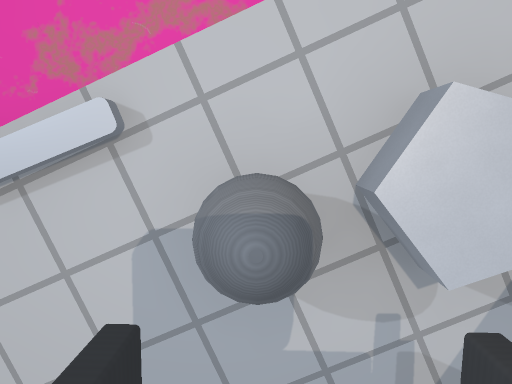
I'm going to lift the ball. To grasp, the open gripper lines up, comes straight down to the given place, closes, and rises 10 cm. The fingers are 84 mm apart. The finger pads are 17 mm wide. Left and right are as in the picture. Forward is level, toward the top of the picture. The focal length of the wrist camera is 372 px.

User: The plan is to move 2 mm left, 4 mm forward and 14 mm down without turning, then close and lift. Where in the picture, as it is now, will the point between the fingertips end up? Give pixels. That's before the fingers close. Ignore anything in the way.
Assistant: (287, 323)

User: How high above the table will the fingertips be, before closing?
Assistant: 56 mm

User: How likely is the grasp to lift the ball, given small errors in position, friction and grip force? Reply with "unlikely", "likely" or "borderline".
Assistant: unlikely
